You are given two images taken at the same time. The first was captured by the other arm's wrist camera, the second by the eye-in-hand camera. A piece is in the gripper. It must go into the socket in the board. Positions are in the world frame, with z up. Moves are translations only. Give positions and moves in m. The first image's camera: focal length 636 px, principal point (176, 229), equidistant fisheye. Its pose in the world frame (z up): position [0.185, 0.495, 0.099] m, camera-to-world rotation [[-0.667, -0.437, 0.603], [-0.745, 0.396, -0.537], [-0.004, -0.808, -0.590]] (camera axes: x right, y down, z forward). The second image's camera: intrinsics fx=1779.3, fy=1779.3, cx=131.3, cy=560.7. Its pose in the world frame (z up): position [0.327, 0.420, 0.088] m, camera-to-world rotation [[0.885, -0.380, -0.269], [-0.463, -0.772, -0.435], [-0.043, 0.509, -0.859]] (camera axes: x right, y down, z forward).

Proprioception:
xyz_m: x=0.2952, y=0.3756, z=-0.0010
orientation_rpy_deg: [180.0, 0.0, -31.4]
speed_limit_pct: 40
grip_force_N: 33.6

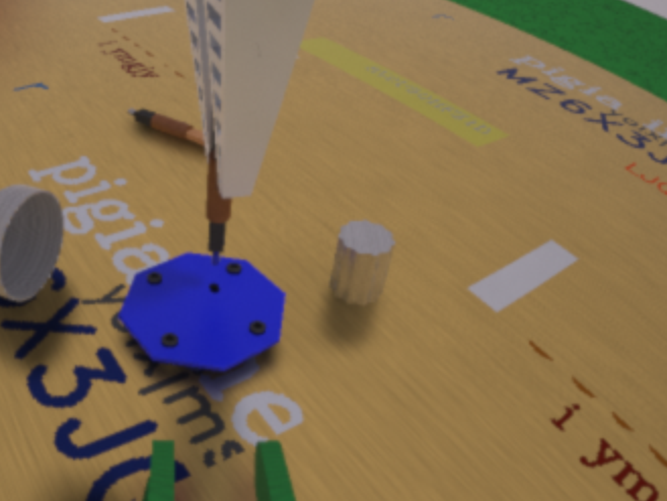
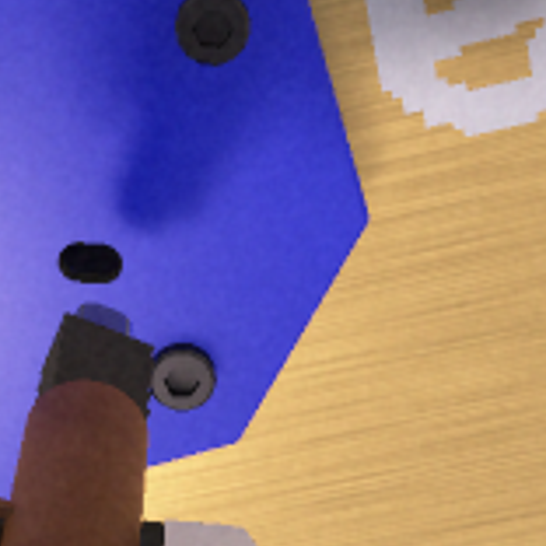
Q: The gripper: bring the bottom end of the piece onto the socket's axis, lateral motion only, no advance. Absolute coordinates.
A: x=0.2941, y=0.3768, z=-0.0010

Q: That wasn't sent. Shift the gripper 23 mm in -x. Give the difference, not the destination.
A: x=-0.0230, y=0.0000, z=0.0000

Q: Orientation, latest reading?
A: [180.0, 0.0, -31.4]
